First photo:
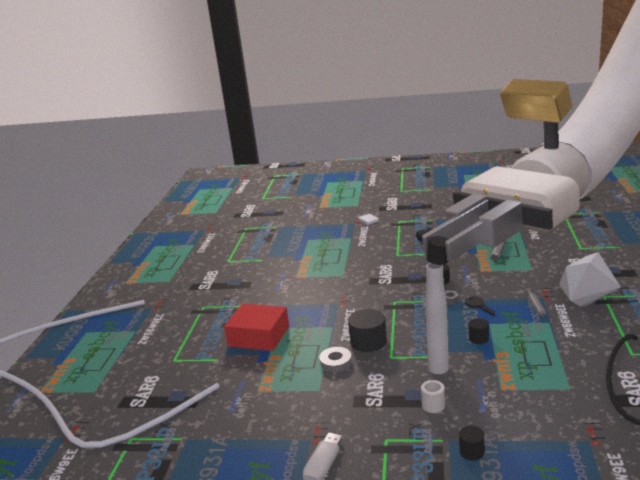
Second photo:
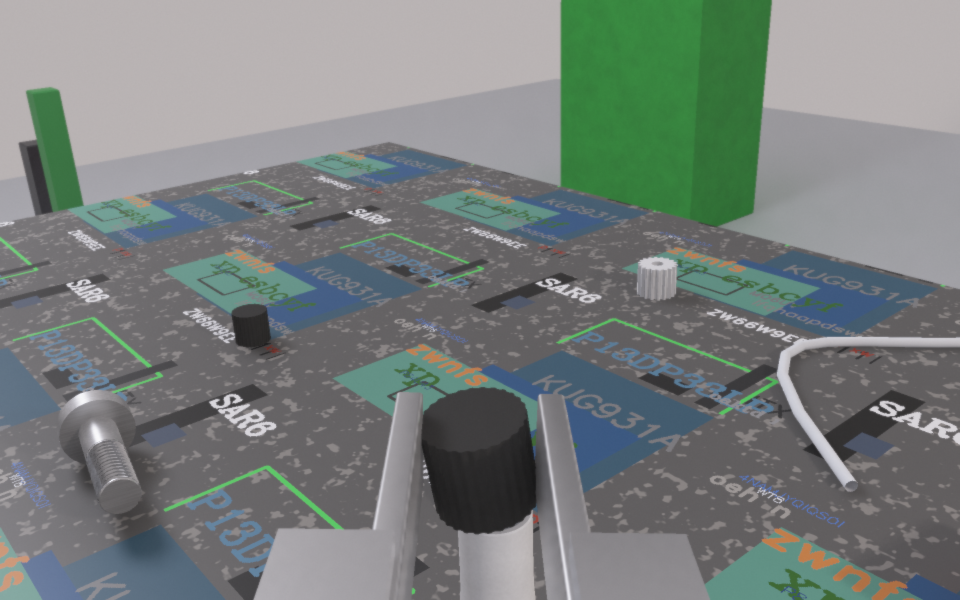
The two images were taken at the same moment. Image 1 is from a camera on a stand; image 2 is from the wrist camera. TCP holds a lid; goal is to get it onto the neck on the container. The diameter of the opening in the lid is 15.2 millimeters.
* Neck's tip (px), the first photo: (434, 265)
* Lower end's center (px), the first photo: (437, 259)
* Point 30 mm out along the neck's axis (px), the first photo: (433, 234)
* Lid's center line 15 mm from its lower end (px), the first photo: (439, 244)
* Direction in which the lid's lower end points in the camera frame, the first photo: [-0.04, 0.89, 0.45]
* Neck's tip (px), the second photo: (494, 511)
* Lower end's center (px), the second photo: (487, 497)
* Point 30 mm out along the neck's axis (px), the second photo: (490, 369)
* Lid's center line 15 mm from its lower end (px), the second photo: (474, 431)
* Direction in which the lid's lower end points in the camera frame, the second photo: [0.15, 0.88, 0.45]
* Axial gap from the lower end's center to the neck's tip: 5.2 mm
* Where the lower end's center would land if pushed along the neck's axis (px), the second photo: (488, 521)
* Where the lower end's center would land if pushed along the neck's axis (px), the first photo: (437, 264)
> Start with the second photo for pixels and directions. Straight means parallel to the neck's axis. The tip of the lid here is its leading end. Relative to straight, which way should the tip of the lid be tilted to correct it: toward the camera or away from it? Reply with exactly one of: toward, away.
toward
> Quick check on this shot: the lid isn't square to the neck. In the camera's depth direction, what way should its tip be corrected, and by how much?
Toward the camera, 5°
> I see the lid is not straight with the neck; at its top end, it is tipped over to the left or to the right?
It is tipped to the left.
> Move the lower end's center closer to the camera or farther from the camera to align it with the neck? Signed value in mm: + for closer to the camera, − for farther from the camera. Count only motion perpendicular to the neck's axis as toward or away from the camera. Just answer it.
-2.9
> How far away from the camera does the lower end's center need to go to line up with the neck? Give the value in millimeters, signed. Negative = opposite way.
2.9
